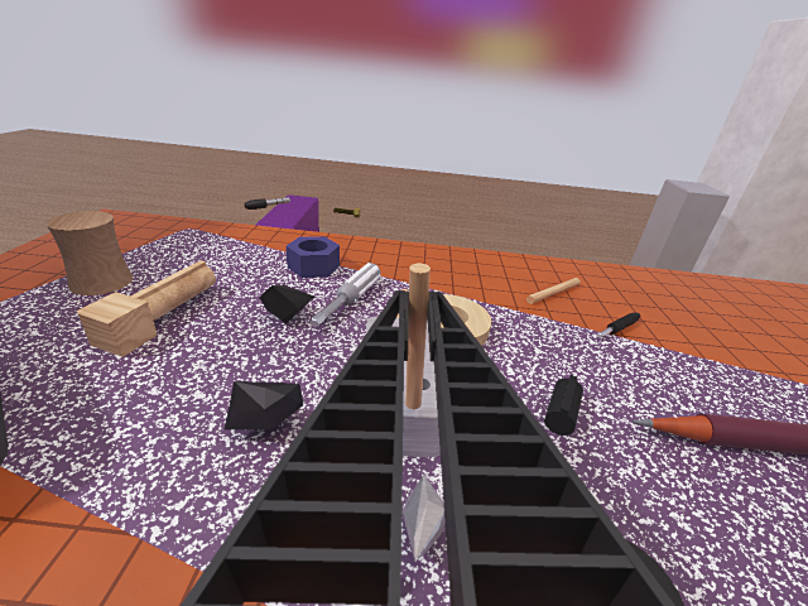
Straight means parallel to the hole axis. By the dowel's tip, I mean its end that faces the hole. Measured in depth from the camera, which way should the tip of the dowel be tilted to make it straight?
Toward the camera

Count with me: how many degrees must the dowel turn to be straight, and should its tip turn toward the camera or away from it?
1.8 degrees, toward the camera.

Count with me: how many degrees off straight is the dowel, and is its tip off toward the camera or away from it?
1.8 degrees, away from the camera.

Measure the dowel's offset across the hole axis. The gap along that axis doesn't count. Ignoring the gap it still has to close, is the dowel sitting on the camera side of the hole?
Yes

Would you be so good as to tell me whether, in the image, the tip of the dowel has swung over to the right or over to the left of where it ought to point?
It has swung 3.5° over to the right.

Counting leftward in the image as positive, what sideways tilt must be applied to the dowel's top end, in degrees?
-3.5°

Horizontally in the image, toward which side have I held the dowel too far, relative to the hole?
The left.

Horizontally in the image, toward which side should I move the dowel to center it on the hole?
The right.
